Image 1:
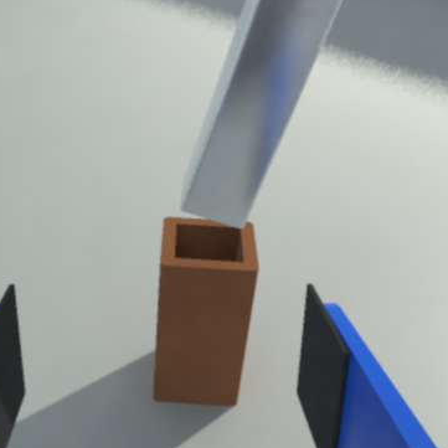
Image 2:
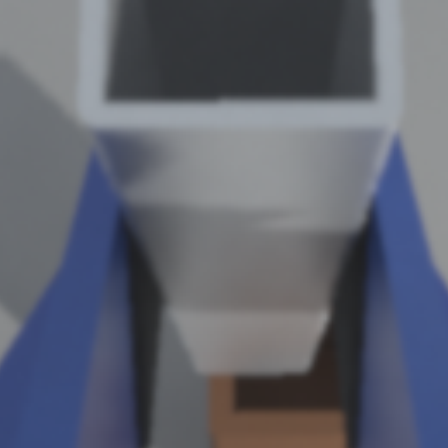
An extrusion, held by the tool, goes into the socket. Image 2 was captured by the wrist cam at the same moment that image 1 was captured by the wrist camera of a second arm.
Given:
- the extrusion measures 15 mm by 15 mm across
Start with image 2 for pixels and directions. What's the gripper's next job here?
Tilt the extrusion's tail end 14° farther from the camera, pivoting on its tip. Move the extrusion 6 mm right. Then slide it straight in.
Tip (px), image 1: (212, 204)
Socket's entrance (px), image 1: (208, 242)
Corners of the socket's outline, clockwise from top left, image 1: (176, 223), (240, 227), (244, 262), (174, 258)
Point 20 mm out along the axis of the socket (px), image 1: (216, 168)
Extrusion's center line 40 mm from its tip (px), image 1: (280, 29)
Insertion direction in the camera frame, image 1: [-0.05, 0.80, 0.60]
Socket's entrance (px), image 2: (292, 355)
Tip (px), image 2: (250, 316)
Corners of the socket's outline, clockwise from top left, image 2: (232, 301), (349, 299), (354, 410), (233, 412)
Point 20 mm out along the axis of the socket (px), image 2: (297, 301)
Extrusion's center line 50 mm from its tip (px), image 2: (248, 249)
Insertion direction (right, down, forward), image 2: [0.00, 0.51, 0.86]
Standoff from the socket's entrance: 14 mm
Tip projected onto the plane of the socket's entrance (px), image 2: (250, 352)
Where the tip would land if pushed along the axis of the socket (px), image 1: (206, 254)
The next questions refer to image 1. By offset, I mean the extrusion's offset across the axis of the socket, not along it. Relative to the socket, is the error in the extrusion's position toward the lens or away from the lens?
Toward the lens
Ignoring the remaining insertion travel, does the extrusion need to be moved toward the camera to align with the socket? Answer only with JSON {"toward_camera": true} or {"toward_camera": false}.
{"toward_camera": false}
